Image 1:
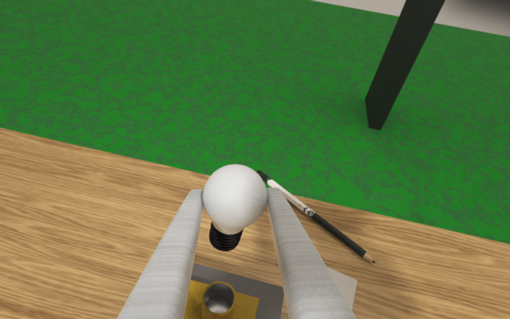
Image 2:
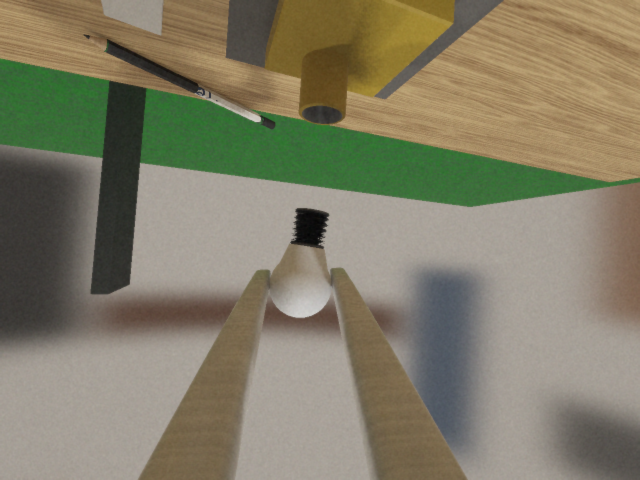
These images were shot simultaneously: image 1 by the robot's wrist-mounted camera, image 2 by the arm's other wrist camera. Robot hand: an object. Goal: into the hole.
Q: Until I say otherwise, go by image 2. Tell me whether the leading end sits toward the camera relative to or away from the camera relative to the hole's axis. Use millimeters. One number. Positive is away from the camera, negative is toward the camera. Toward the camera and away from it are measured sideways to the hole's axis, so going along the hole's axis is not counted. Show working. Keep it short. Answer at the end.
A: Image 2: leading end at (312, 211), hole at (322, 115)
Image 1: leading end at (224, 238), hole at (219, 297)
Let g be the gap along the axis, d the offset away from image 2's camera, and s the offset to the right in image 2
s ≈ -1.4 mm
In image 2 it looks 42.4 mm out along the axis: 0.91 g + 0.41 d = 42.4
In image 1 it looks 29.2 mm out along the axis: 0.38 g + 0.92 d - 0.08 s = 29.2
Solving: g = 39.7 mm, d = 15.2 mm
Final answer: 15.2
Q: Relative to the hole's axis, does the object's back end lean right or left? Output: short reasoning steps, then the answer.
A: Leading end at (312, 211)
50 mm back along its center line: (295, 316)
If it were straight, that would be at (305, 316)
The difference has a component of 10.2 px left
At about 2.13 px/mm, that's 10.2 / 2.13 = 4.8 mm
Its back end leans asin(4.8 / 50) = 6° that way, so its leading end points right
Final answer: Left
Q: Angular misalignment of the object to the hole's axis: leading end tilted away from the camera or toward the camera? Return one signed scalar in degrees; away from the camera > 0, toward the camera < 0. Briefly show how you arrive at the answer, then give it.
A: If it were straight, the object would be seen about 83° from end-on
It's seen about 82° from end-on
Its back end leans 83 - 82 = 1° toward the camera, so its leading end points away from the camera
Final answer: 1
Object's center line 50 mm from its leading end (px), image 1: (240, 174)
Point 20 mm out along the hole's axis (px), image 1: (220, 282)
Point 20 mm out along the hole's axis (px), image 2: (319, 161)
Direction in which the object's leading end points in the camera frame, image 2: [0.16, -0.99, 0.05]
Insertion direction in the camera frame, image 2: [0.06, -1.00, 0.03]
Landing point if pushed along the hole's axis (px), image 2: (318, 129)
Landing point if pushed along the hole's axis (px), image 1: (221, 273)
